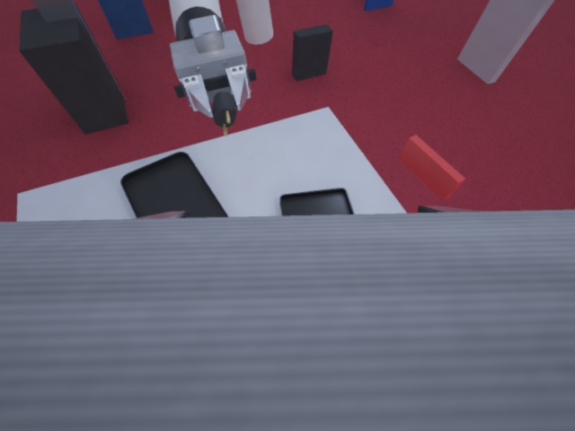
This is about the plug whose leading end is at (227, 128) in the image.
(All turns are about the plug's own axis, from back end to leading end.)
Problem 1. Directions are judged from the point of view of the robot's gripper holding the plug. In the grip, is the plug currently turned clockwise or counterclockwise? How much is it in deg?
counterclockwise, 22°
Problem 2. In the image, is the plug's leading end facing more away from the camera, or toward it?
toward
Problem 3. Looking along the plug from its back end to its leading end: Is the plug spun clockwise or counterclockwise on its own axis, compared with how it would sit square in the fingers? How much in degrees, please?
counterclockwise, 22°
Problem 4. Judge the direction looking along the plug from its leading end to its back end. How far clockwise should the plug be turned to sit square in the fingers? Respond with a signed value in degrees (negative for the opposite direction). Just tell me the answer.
-22
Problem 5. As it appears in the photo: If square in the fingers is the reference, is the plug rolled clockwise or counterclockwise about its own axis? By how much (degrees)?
clockwise, 22°
